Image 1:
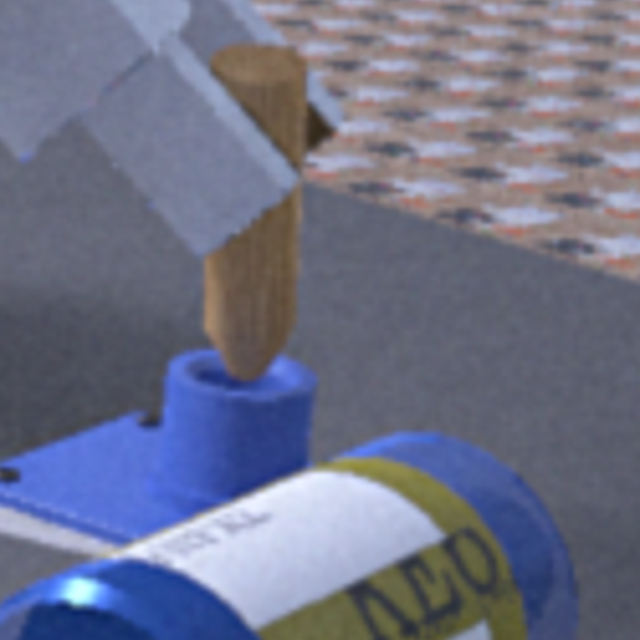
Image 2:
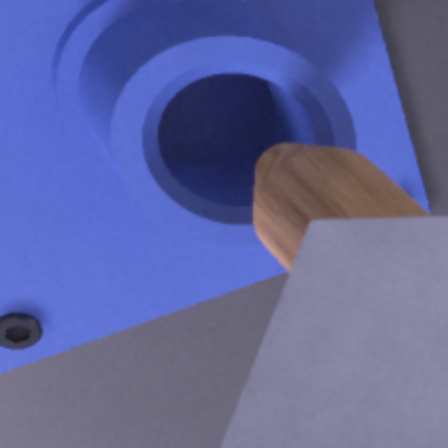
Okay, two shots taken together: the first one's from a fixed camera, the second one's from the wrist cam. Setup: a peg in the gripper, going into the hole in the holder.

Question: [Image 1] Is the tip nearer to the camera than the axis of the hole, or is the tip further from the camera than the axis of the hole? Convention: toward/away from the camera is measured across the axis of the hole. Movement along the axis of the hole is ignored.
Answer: Nearer

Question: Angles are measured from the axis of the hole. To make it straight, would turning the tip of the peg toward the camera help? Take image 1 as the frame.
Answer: Yes

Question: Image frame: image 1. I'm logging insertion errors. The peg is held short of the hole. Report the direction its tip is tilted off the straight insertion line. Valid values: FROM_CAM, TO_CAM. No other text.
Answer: FROM_CAM

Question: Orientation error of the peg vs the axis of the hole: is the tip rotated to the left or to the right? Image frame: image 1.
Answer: Right

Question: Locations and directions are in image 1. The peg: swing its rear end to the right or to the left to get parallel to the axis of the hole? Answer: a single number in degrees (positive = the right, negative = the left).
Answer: 3.0
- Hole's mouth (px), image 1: (242, 373)
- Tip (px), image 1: (247, 369)
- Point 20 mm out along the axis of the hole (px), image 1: (253, 261)
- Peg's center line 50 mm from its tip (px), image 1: (257, 101)
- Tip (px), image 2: (286, 168)
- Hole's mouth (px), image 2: (245, 146)
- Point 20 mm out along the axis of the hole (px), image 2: (305, 206)
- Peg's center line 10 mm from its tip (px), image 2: (327, 209)
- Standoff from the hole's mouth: 2.0 mm
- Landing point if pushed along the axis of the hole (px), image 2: (280, 163)
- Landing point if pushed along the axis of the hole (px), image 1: (246, 381)

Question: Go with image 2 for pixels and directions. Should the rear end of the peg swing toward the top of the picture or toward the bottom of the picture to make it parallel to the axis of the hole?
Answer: Up

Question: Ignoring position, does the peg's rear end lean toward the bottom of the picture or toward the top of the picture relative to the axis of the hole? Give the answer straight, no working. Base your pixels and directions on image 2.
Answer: Down
